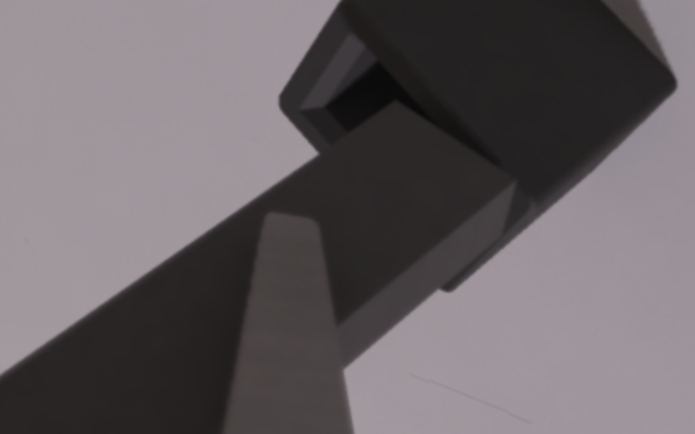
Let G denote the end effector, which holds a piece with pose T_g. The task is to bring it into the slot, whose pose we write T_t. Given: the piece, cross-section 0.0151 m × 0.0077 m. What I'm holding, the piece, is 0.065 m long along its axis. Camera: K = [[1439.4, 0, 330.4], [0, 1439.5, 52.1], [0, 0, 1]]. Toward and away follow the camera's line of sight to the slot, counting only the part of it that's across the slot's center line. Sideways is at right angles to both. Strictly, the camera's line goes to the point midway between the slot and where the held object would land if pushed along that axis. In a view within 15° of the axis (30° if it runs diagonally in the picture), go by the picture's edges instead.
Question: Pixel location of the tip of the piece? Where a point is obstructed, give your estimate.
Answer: (453, 163)
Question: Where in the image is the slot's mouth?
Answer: (395, 151)
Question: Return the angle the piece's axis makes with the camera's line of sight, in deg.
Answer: 49°
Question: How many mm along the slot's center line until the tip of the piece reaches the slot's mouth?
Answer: 2.5 mm
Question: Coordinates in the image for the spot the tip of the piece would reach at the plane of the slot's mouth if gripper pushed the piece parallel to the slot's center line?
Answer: (468, 152)
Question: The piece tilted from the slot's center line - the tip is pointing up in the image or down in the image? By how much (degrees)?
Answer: 0°
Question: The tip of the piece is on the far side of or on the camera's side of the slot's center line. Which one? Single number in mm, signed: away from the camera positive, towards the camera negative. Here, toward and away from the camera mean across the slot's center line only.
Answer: -9.4
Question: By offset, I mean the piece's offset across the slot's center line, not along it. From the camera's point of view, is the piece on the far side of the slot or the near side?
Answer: The near side
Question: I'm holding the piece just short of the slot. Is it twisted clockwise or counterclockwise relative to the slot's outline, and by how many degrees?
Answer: Counterclockwise, 20 degrees.
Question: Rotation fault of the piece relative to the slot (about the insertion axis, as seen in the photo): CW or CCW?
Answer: CCW
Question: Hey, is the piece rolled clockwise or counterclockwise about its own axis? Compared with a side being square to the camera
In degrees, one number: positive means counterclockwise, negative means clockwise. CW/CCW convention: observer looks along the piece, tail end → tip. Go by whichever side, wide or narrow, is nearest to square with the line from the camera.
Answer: +28
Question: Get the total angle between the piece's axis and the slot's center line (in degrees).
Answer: 1°
